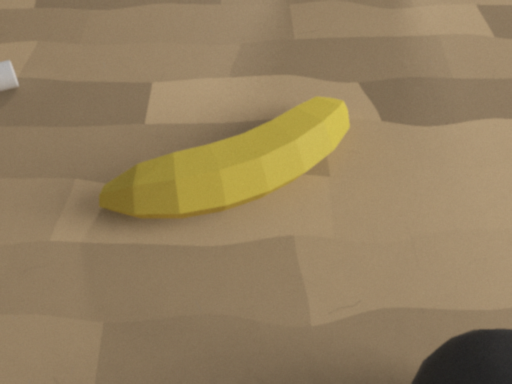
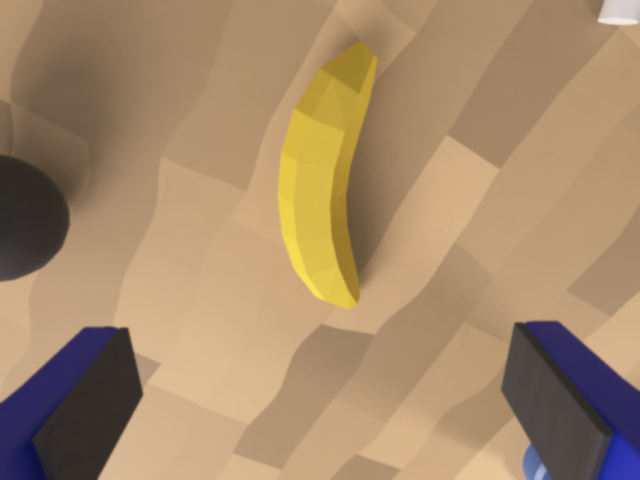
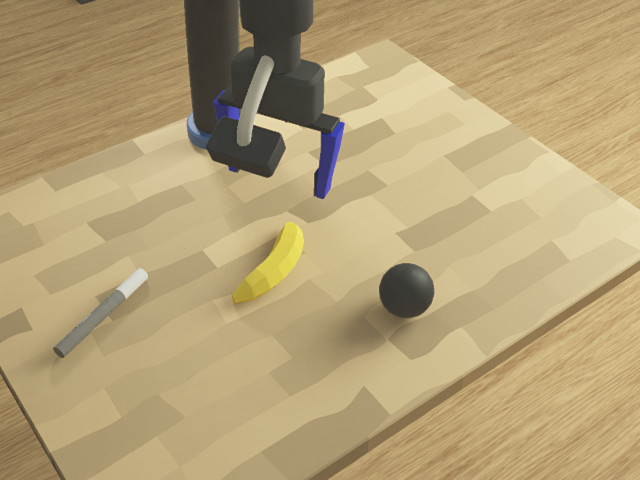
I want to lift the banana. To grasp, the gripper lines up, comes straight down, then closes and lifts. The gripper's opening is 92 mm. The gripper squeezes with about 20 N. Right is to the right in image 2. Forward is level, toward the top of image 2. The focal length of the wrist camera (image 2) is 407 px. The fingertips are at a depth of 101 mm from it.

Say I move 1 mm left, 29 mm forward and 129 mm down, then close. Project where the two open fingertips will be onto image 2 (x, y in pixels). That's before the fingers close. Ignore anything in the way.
(227, 152) and (406, 149)

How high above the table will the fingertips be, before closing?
10 mm

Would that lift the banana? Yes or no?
Yes
